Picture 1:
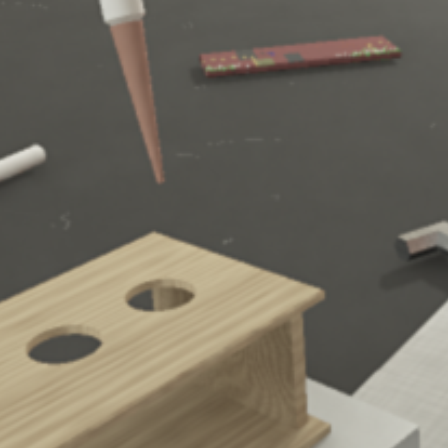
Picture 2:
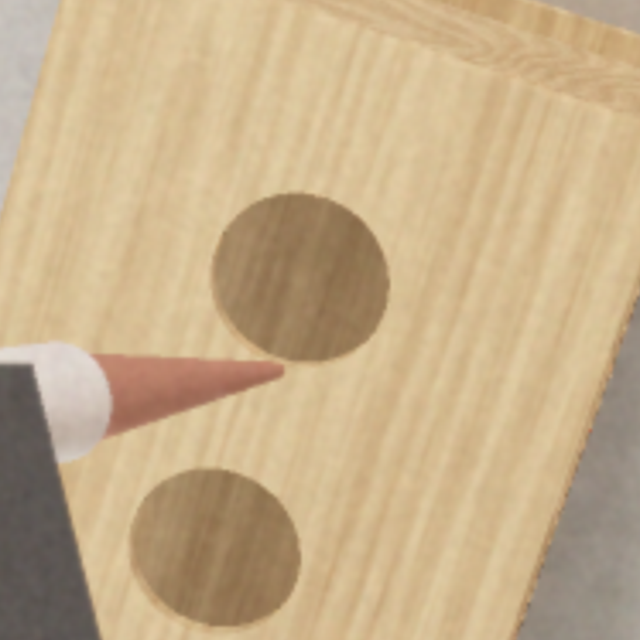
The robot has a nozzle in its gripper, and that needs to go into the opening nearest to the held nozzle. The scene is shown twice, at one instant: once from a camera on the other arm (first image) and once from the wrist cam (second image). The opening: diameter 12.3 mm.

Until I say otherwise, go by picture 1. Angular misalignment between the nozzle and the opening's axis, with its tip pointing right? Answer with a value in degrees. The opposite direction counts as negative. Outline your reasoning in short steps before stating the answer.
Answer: Tip at (161, 182)
20 mm back along its center line: (134, 61)
If it were straight, that would be at (149, 63)
The difference has a component of 14.4 px left
At about 6.3 px/mm, that's 14.4 / 6.3 = 2.3 mm
Its tail end leans asin(2.3 / 20) = 7° that way, so its tip points right
So: 7

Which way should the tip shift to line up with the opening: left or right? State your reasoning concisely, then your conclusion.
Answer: Tip at (161, 182), opening at (160, 294)
Gap along the axis ≈ 20.9 mm
Pushed straight in, it lands at (172, 297)
Its miss has a component of 11.9 px right
Scale that way ≈ 5.91 px/mm
Offset = 11.9 / 5.91 = 2.0 mm
So: left

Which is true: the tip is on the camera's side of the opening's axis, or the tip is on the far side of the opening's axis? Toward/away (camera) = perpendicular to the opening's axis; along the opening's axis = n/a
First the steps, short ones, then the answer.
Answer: Picture 1: tip at (161, 182), opening at (160, 294)
Picture 2: tip at (277, 370), opening at (299, 281)
Let g be the gap along the axis, d the offset away from picture 1's camera, and s the offset to the right in picture 1
s ≈ 2.0 mm
In picture 1 it looks 18.0 mm out along the axis: 0.89 g + 0.45 d = 18.0
In picture 2 it looks 2.3 mm across the axis (right is positive): -0.94 d + 0.35 s = 2.3
Solving: g = 21.1 mm, d = -1.7 mm
So: camera's side

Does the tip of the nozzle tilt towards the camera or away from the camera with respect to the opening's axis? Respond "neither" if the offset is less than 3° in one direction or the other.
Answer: towards
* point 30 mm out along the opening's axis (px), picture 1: (142, 127)
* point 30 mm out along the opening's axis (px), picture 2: (203, 403)
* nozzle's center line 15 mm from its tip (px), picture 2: (163, 386)
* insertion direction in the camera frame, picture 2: [0.24, -0.29, 0.93]
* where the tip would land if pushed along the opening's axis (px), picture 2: (337, 287)
